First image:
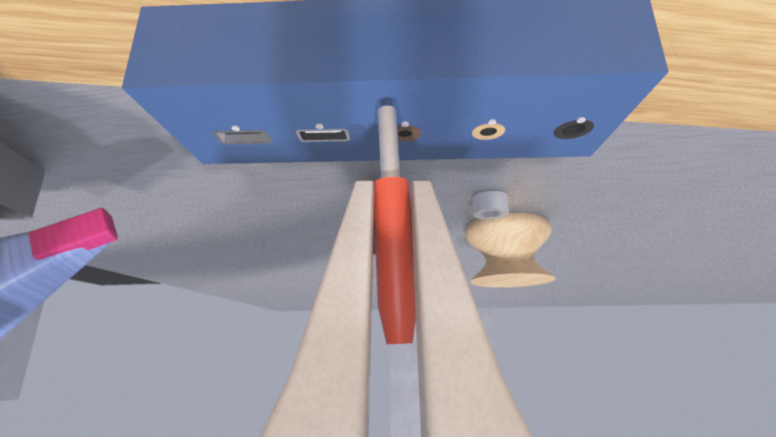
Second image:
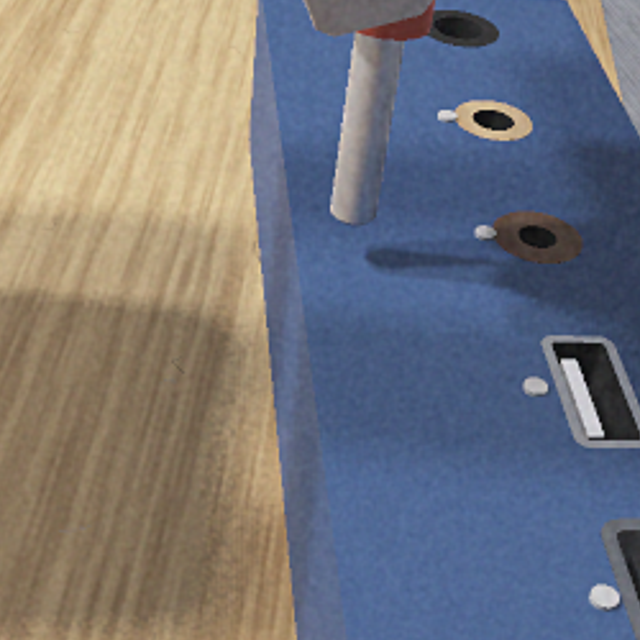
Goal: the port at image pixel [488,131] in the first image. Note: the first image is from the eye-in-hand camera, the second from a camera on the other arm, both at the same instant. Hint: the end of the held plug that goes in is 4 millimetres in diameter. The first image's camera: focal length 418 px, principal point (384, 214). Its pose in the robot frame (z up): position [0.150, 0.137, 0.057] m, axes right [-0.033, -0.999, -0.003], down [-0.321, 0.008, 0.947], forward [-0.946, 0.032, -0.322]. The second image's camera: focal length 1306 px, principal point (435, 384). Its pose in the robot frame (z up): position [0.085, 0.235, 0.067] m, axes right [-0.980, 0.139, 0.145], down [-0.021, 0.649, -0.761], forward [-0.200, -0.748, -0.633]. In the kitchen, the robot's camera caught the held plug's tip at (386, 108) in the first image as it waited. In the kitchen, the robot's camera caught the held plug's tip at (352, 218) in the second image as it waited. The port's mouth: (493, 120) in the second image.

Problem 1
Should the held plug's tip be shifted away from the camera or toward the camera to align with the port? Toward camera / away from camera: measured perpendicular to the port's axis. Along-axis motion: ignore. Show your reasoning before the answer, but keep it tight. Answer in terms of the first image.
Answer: The first image: leading end at (386, 108), port at (488, 131)
The second image: leading end at (352, 218), port at (493, 120)
Let g be the gap along the axis, d the offset away from the first image's camera, and s the offset to the right in the first image
s ≈ -24.0 mm
In the first image it looks -8.0 mm out along the axis: 0.87 g + 0.48 d + 0.06 s = -8.0
In the second image it looks -10.4 mm across the axis (right is positive): 0.93 d - 0.38 s = -10.4
Solving: g = 4.0 mm, d = -21.0 mm
So: Away

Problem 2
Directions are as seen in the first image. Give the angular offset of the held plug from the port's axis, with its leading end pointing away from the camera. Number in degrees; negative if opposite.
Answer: -2

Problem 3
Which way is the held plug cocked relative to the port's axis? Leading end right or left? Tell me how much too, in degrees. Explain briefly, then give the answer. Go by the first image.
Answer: Leading end at (386, 108)
50 mm back along its center line: (399, 343)
If it were straight, that would be at (386, 343)
The difference has a component of 11.8 px right
At about 5.33 px/mm, that's 11.8 / 5.33 = 2.2 mm
Its rear end leans asin(2.2 / 50) = 3° that way, so its leading end points left
So: Left, 3°
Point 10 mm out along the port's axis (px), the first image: (491, 166)
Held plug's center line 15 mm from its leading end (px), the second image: (377, 55)
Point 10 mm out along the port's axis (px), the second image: (510, 33)
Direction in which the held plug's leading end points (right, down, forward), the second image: [-0.17, 0.79, 0.59]
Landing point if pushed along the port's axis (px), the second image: (347, 256)
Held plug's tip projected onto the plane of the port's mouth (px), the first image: (386, 92)

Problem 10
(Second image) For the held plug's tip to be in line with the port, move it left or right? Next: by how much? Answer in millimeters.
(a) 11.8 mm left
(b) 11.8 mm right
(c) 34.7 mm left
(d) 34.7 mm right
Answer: b

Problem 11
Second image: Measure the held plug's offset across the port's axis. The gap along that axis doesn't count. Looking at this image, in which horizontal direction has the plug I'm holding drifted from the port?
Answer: To the left.

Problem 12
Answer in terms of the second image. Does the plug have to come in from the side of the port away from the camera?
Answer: No

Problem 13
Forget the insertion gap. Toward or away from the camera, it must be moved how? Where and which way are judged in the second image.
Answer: Away from the camera
